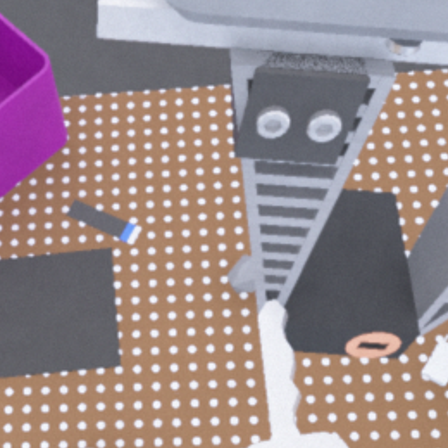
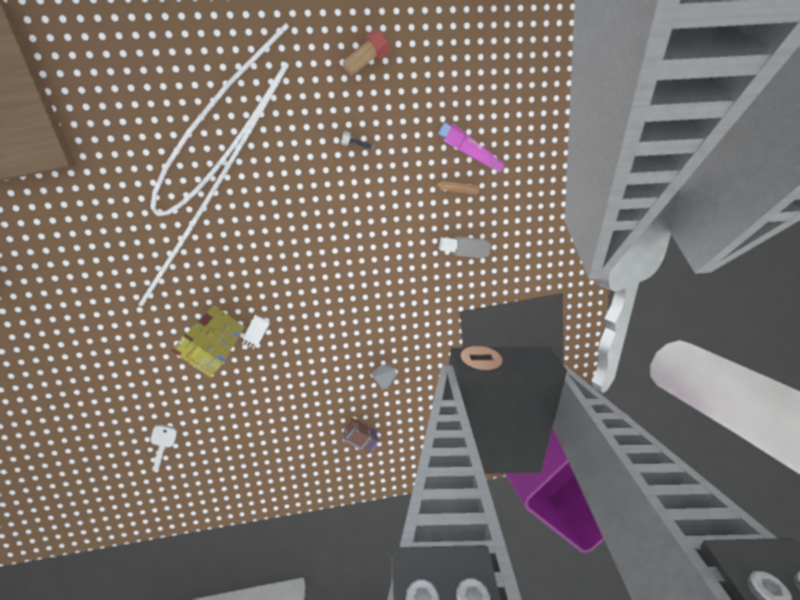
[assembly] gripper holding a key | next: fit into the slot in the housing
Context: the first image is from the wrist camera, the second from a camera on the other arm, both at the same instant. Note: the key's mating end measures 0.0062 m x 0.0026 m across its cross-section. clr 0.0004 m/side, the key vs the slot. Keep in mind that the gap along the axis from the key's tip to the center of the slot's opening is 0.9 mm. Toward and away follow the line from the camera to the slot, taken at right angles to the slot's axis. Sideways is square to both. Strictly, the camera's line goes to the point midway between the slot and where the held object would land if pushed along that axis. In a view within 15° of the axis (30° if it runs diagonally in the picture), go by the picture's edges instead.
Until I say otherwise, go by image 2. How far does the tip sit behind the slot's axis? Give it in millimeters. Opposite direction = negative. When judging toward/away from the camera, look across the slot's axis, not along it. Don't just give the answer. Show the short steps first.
Image 2: tip at [600, 388], slot at [481, 357]
Image 1: tip at [272, 303], slot at [372, 345]
Let g be the gap along the axis, d the offset away from image 2's camera, and s the offset to the right in image 2
s ≈ 32.3 mm
In image 2 it looks -3.0 mm out along the axis: 0.83 g + 0.55 d - 0.09 s = -3.0
In image 1 it looks -18.9 mm across the axis (right is positive): -0.78 d - 0.62 s = -18.9
Solving: g = 0.8 mm, d = -1.4 mm
So: -1.4

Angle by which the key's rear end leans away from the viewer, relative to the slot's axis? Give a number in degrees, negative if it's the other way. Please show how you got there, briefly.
If it were straight, the key would be seen about 56° from end-on
It's seen about 54° from end-on
Its rear end leans 56 - 54 = 2° toward the viewer, so its tip points away from the viewer
So: -2

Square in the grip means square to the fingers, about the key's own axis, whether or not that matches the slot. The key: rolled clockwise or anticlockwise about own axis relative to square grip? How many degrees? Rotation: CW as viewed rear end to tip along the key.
29 degrees anticlockwise

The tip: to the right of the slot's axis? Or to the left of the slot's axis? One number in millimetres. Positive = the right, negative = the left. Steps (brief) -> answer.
Tip at [600, 388], slot at [481, 357]
Gap along the axis ≈ 0.9 mm
Pushed straight in, it lands at [599, 391]
Its miss has a component of 122.4 px to the right
Scale that way ≈ 3.79 px/mm
Offset = 122.4 / 3.79 = 32.3 mm
So: 32.3

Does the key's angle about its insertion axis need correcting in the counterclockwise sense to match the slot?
No.

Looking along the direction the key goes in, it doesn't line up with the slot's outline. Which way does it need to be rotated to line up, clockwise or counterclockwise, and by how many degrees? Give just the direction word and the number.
clockwise 29

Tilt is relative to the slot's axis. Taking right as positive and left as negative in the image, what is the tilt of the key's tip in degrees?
3°

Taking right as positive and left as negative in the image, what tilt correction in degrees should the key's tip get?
-3°

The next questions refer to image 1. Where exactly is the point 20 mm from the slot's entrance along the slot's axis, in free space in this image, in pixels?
[383, 423]

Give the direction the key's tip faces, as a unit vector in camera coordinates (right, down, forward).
[0.00, -0.88, 0.47]

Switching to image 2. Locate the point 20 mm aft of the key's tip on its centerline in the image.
[615, 324]

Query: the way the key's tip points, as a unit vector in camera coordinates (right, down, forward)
[0.05, 0.90, 0.44]

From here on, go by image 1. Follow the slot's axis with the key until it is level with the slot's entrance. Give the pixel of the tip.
[272, 300]

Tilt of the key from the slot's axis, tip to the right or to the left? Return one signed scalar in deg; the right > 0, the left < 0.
-3

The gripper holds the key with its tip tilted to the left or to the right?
The tip is tilted to the left.
